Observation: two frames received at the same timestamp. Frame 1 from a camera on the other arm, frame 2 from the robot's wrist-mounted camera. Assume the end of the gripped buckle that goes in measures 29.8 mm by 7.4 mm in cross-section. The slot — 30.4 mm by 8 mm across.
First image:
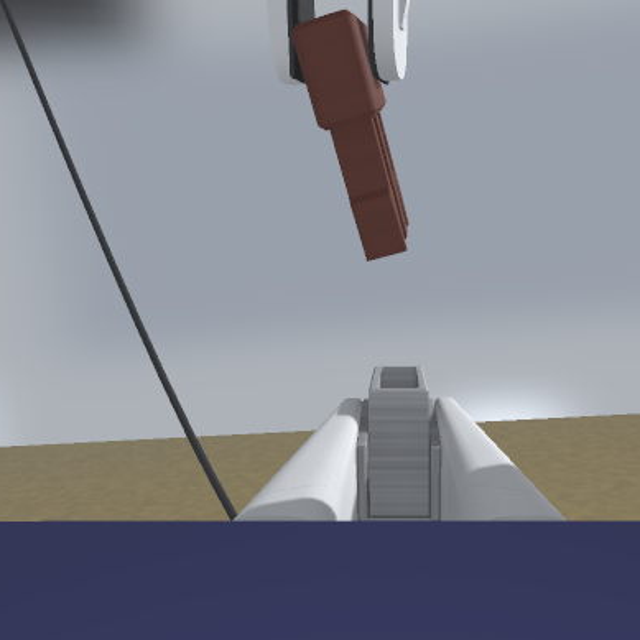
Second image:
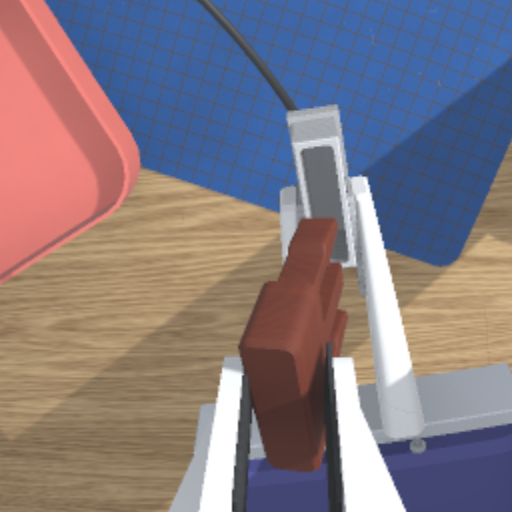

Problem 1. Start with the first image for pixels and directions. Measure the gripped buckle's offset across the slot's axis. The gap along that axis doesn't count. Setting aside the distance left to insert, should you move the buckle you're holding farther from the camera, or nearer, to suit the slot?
Farther
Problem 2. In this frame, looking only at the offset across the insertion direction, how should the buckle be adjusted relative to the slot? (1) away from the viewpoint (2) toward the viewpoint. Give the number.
1
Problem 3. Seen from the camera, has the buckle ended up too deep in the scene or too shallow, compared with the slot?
Too shallow
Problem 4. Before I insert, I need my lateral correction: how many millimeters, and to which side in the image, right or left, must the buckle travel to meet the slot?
1.5 mm, right
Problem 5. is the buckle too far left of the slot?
yes
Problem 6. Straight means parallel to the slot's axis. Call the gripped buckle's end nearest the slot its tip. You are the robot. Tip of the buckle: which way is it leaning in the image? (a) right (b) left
a
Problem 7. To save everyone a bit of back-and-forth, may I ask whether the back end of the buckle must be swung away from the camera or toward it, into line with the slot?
Away
